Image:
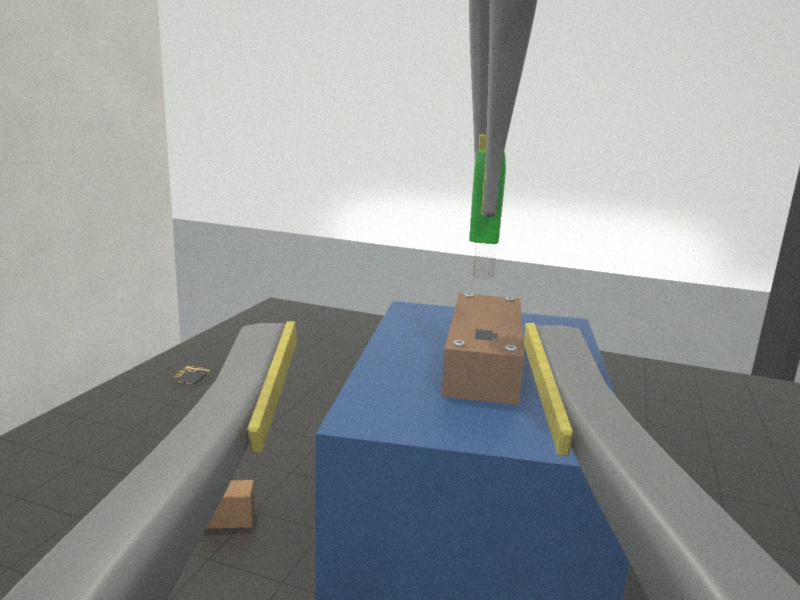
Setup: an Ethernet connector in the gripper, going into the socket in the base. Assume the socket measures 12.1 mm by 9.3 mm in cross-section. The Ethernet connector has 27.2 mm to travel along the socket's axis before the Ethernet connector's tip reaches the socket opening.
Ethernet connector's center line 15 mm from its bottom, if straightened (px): [484, 240]
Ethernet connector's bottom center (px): [481, 274]
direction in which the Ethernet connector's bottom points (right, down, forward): [-0.04, 0.95, 0.30]
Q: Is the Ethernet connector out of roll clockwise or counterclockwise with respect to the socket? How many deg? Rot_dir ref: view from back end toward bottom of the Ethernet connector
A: 0 degrees
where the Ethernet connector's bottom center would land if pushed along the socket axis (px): [476, 334]
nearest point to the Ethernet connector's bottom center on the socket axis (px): [489, 275]
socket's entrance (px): [483, 334]
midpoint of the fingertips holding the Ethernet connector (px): [482, 211]
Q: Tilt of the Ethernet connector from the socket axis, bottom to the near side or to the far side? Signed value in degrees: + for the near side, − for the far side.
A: 0
